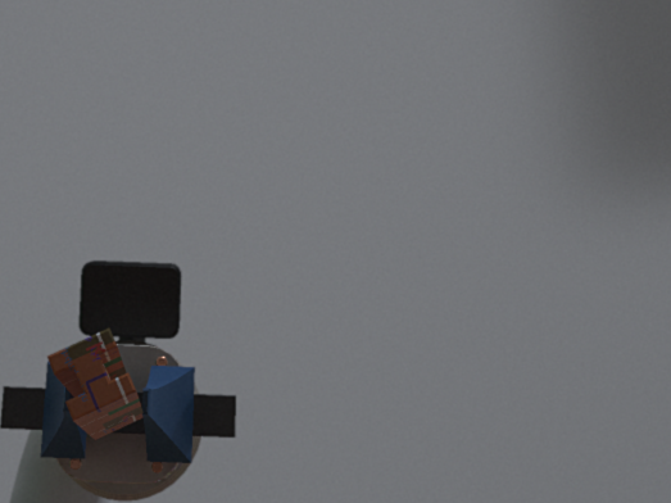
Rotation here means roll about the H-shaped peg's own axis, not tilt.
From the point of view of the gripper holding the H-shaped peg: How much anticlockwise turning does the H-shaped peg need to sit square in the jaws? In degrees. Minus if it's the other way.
26.6
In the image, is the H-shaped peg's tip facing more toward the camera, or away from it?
Toward
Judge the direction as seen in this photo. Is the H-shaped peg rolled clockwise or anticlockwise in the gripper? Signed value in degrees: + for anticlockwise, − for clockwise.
26.6
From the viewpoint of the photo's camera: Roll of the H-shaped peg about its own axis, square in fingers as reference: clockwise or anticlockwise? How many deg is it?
Anticlockwise, 26.6 degrees
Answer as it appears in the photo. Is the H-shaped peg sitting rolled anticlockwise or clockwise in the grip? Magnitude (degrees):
Anticlockwise, 26.6 degrees
